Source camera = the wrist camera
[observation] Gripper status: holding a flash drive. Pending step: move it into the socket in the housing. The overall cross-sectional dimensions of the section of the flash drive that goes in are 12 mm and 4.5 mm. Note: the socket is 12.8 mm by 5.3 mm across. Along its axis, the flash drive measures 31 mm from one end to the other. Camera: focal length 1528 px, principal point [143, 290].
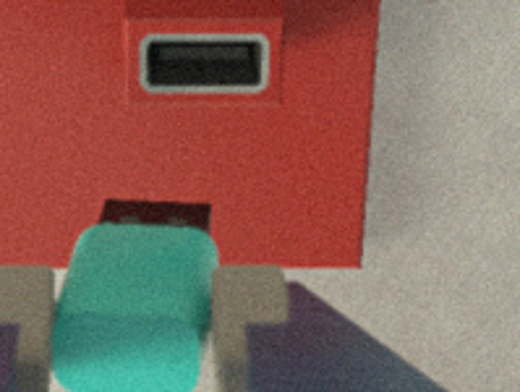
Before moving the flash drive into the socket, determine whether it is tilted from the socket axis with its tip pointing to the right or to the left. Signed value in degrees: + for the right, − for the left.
6

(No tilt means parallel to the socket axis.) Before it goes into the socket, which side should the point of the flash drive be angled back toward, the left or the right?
It should be angled back toward the left.

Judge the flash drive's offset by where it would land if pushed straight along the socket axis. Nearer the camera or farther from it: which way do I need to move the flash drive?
Nearer the camera.

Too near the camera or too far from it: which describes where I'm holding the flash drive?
Too far from it.

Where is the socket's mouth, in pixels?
[204, 63]

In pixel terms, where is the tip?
[158, 218]

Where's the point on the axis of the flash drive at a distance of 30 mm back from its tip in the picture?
[126, 350]

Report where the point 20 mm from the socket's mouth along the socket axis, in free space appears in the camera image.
[211, 128]

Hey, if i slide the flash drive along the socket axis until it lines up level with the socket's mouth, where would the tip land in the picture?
[157, 193]
